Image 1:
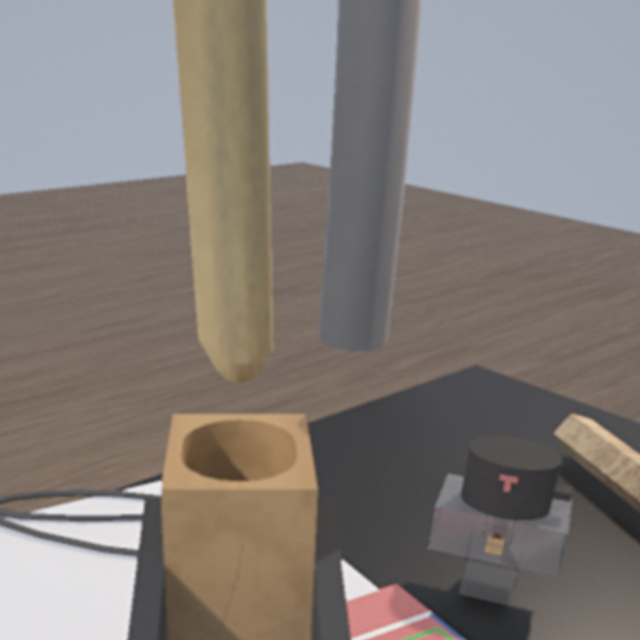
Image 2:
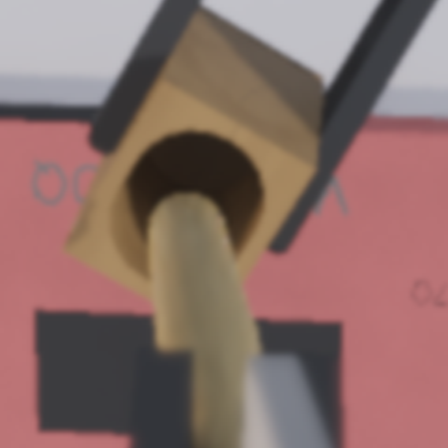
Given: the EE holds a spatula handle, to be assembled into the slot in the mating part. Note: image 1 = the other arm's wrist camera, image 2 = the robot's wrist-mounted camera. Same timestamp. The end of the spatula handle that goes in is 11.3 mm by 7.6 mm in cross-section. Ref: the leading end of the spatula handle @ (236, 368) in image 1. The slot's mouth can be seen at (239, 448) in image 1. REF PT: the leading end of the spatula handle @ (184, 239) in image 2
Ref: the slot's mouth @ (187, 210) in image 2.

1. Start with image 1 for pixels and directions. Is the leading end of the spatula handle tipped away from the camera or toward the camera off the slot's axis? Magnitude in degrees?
11° away
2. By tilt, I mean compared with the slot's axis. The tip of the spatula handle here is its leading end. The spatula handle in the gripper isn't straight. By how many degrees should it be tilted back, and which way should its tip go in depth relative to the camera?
11°, tip toward the camera
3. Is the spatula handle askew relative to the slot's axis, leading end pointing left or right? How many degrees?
2° right
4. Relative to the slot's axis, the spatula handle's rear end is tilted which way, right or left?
left
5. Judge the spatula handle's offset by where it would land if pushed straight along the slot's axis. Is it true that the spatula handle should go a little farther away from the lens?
Yes
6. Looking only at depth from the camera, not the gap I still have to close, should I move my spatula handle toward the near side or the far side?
Toward the far side.
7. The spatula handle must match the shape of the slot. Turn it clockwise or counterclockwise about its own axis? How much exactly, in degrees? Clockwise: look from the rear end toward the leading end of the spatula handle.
29° clockwise
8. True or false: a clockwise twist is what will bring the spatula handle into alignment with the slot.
True
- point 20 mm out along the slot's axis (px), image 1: (239, 303)
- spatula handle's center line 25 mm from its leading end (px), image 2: (195, 292)
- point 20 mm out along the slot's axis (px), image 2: (169, 274)
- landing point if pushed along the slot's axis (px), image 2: (194, 203)
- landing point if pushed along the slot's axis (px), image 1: (236, 452)
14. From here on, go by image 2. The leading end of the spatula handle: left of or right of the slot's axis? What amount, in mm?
0.6 mm right
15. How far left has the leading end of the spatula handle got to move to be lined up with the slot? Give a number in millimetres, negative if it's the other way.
0.6
